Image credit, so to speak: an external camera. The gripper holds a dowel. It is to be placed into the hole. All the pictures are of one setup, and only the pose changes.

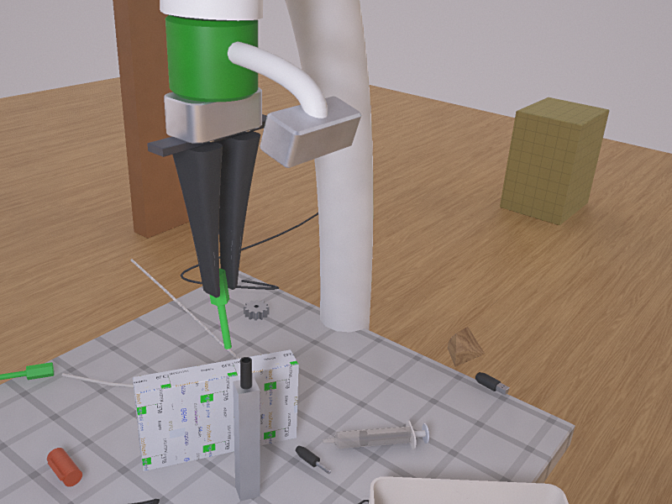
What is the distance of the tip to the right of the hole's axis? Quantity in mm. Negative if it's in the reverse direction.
-14.2

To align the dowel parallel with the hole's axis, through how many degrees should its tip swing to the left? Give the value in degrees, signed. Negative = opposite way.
6.8
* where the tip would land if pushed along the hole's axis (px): x=228, y=349

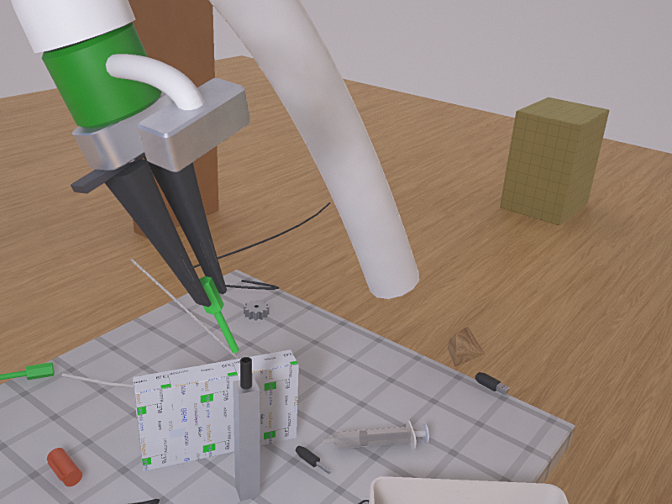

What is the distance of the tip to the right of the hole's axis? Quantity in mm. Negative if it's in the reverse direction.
-8.2

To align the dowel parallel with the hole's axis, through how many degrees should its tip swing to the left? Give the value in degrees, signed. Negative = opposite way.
20.1
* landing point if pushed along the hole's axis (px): x=235, y=355
